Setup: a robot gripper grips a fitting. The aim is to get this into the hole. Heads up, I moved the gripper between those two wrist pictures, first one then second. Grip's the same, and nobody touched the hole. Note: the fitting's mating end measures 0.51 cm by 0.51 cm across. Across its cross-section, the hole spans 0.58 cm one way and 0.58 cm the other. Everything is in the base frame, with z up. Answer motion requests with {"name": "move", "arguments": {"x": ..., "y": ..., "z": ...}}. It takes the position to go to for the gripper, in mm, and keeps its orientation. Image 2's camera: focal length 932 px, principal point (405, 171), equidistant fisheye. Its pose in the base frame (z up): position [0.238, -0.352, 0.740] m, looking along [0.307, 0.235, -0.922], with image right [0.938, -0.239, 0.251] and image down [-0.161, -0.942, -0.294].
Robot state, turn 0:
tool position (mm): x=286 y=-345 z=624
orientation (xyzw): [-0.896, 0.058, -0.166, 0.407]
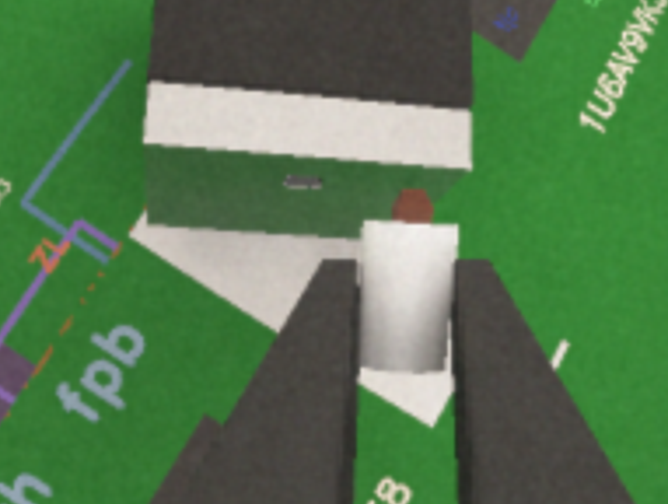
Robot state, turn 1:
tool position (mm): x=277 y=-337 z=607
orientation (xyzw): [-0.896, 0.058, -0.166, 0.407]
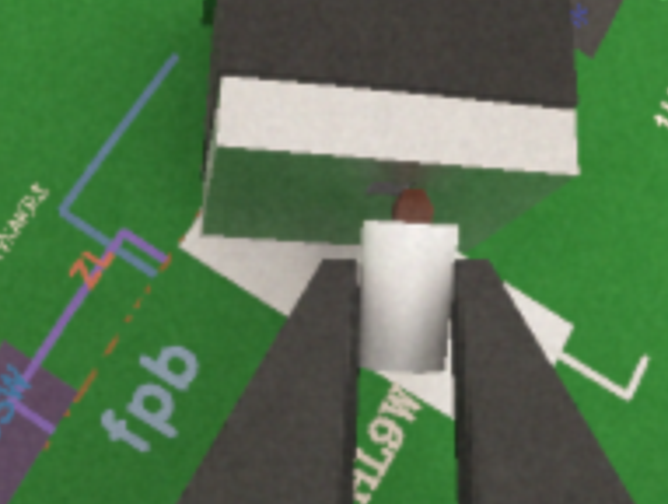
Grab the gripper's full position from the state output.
x=277 y=-337 z=607
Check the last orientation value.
[-0.896, 0.058, -0.166, 0.407]
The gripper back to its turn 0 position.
{"name": "move", "arguments": {"x": 286, "y": -345, "z": 624}}
